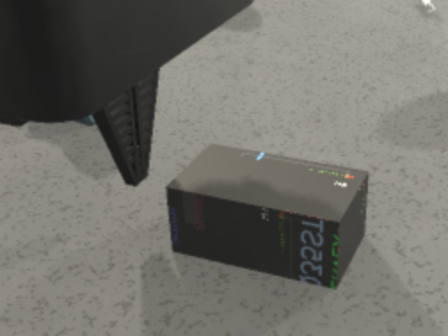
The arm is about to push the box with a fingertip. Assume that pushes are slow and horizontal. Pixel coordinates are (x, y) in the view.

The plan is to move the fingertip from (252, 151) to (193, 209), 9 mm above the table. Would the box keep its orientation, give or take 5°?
No
